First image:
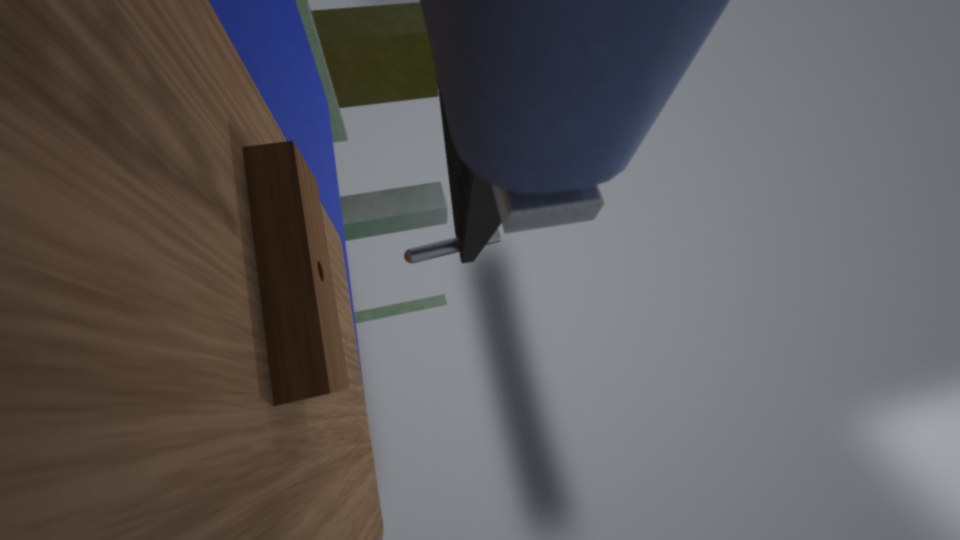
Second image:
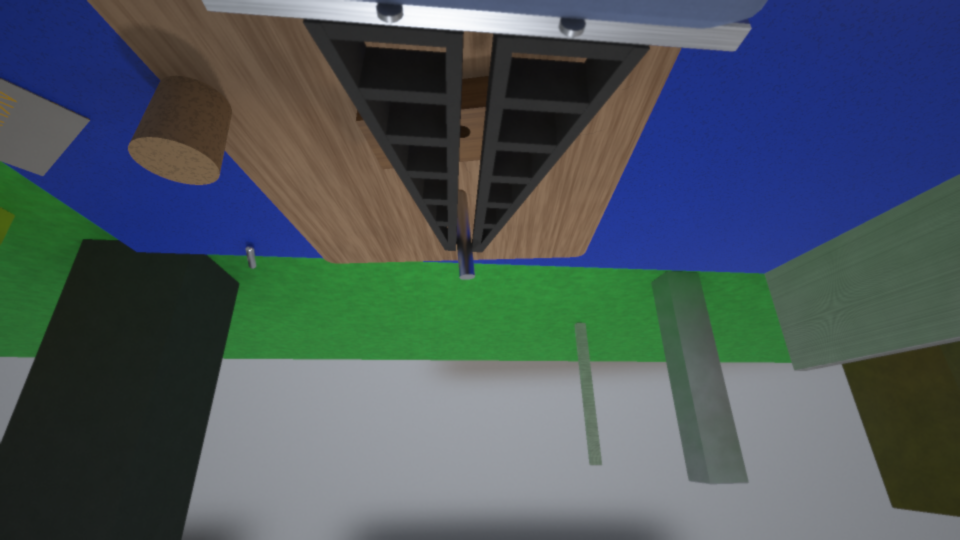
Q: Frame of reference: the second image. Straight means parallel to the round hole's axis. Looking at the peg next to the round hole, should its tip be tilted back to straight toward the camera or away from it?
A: Its tip should be tilted back away from the camera.
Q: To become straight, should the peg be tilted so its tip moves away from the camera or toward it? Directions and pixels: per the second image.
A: It should be tilted so its tip moves away from the camera.
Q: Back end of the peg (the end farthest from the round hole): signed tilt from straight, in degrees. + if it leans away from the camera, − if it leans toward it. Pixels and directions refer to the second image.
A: 2°
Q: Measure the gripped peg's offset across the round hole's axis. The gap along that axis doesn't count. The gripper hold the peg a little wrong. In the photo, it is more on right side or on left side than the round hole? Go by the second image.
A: Left side
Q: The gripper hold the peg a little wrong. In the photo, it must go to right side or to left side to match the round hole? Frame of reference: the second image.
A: Right side
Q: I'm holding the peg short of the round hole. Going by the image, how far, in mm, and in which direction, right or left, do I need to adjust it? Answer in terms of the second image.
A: 0.9 mm, right
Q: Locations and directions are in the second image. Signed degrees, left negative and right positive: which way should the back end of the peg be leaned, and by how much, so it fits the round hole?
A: -5°
